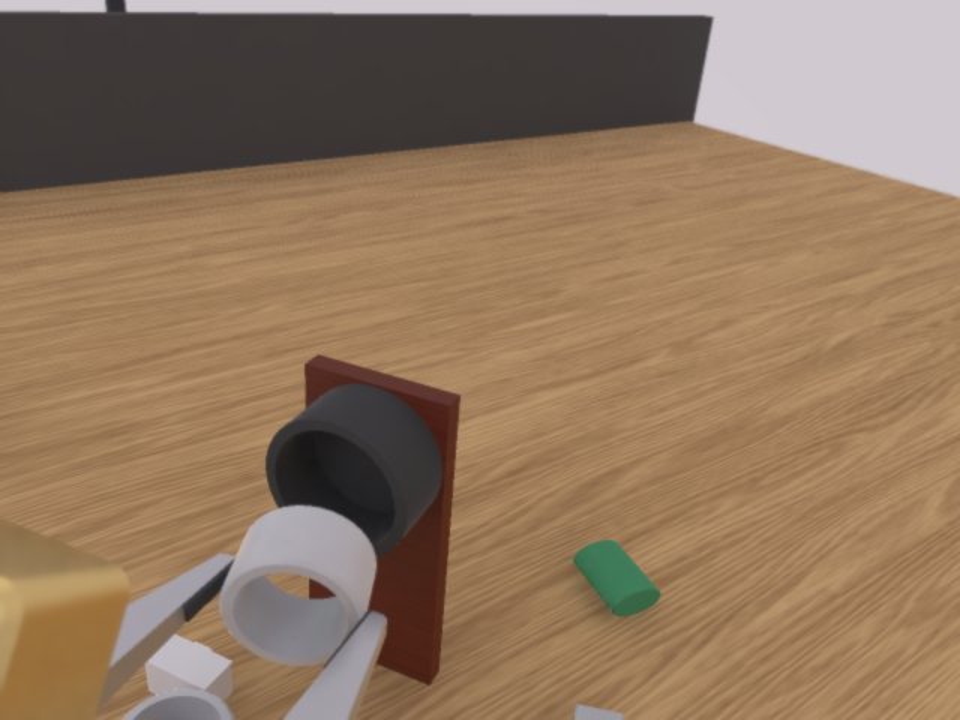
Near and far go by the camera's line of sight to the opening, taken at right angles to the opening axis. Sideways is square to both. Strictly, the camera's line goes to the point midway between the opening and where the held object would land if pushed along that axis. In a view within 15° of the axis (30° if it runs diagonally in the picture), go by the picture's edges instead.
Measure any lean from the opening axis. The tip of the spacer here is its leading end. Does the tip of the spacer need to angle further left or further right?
Further right
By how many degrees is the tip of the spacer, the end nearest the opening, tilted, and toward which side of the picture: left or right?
17° to the left
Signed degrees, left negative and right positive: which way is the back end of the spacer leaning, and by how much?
+17°
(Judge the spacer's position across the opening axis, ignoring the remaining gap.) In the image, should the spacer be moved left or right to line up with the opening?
Left
